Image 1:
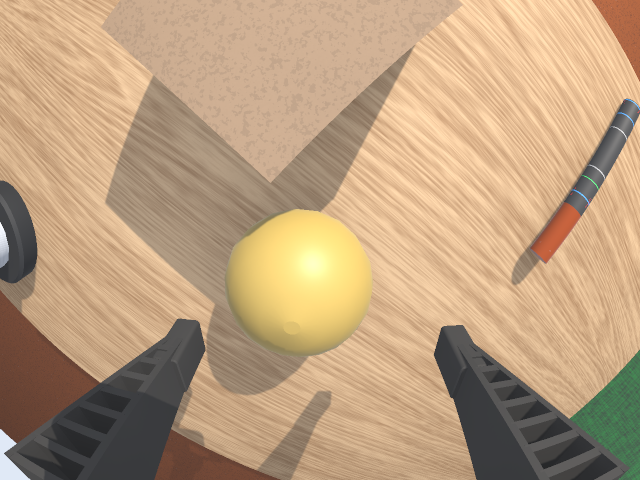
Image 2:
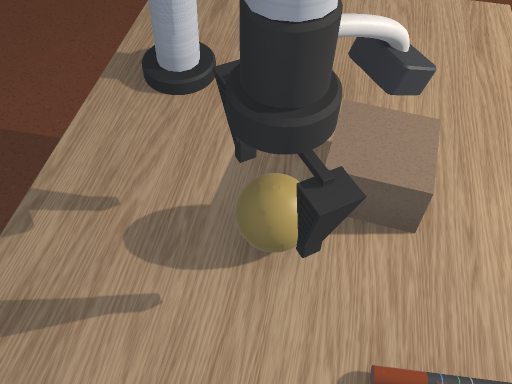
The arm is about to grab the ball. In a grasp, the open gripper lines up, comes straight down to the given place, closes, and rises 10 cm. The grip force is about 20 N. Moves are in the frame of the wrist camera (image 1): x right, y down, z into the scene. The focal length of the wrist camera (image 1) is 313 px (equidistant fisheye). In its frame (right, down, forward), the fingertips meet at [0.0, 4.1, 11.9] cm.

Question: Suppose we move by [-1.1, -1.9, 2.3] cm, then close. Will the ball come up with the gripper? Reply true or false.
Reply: true

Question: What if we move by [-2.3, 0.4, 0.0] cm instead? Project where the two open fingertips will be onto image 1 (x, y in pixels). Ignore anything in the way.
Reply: [157, 341] and [383, 355]

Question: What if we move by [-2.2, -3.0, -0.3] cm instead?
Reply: [150, 264] and [391, 272]

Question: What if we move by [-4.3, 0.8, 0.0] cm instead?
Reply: [122, 343] and [334, 364]

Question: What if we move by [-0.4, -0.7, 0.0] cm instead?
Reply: [193, 320] and [428, 327]
